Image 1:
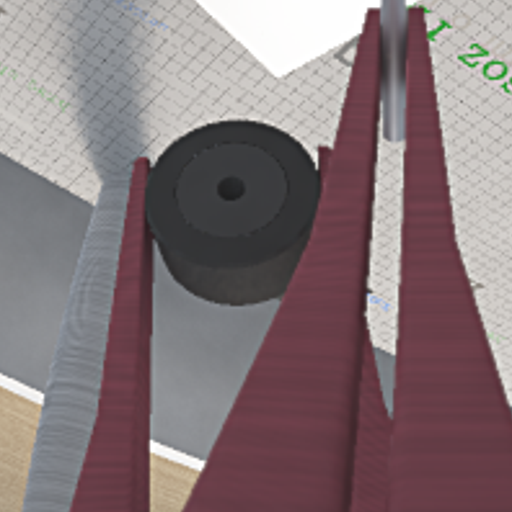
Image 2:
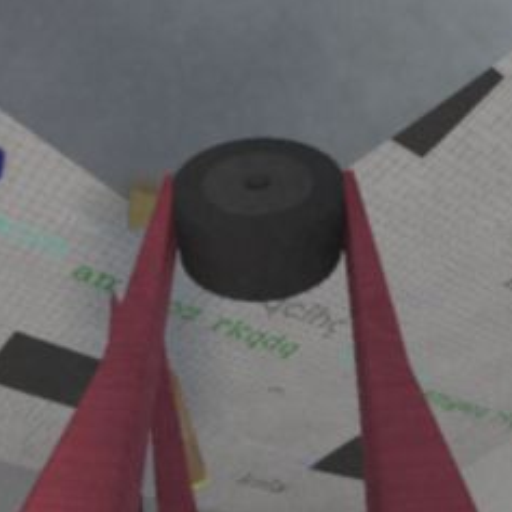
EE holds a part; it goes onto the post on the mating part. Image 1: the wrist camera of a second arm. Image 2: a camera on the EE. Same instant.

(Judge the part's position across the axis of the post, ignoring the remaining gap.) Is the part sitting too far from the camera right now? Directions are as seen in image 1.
Yes
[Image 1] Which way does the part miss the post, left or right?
left
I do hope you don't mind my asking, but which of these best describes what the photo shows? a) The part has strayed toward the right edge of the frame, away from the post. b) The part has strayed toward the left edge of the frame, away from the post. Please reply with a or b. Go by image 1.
b
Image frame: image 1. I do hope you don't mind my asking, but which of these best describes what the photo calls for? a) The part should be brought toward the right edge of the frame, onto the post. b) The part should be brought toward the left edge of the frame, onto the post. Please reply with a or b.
a
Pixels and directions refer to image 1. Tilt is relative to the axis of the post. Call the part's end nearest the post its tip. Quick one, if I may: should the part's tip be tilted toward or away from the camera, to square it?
Away
